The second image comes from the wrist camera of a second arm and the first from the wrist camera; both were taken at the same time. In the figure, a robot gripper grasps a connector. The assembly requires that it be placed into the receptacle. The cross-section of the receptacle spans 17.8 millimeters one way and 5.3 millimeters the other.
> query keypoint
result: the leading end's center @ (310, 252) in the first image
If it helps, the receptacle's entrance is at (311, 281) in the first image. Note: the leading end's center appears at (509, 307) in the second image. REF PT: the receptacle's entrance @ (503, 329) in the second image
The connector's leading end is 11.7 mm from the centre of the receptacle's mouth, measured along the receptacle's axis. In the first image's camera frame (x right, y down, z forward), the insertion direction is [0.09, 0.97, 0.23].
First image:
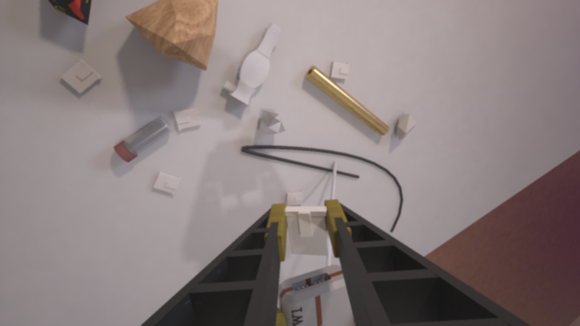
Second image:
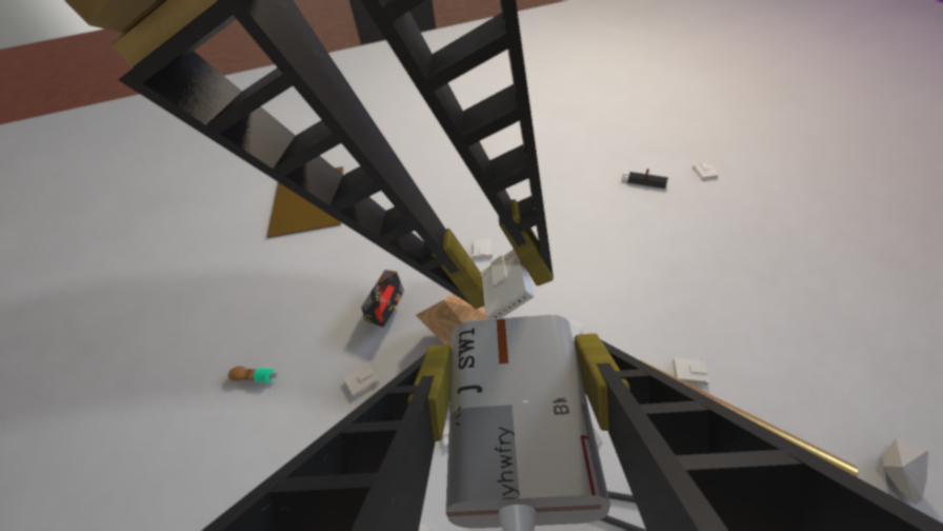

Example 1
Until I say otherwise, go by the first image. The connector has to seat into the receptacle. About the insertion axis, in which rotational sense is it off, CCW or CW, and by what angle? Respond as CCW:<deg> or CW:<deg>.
CW:36.7
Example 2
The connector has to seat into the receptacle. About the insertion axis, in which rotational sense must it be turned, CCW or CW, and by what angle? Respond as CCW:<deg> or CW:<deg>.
CCW:36.7
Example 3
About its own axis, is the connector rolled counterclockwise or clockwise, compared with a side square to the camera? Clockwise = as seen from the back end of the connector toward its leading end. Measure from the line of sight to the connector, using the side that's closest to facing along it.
clockwise
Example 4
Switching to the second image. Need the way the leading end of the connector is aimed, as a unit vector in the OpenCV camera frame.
[0.05, 0.66, -0.75]
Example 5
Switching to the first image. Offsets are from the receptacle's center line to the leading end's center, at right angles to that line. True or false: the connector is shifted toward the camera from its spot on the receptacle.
False
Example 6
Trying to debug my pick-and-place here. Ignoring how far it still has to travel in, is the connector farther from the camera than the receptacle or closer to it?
Farther
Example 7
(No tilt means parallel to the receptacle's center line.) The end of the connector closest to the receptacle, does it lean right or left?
It leans right.
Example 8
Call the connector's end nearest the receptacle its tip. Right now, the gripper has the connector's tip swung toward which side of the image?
Right
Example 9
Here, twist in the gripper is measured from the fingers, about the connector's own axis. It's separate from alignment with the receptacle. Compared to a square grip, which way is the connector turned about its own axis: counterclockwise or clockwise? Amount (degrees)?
clockwise, 15.1°
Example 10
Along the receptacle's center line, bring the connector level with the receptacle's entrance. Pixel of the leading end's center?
(312, 275)
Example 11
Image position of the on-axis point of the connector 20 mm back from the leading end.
(305, 211)
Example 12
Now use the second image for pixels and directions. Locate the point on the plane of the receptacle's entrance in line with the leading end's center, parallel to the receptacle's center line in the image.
(512, 336)
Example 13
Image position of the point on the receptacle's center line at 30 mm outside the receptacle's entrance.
(498, 262)
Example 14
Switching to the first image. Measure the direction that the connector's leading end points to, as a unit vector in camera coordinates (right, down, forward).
[0.13, 0.96, 0.25]
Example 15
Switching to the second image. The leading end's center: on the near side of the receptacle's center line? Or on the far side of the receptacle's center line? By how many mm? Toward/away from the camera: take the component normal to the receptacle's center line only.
far side, 3.6 mm
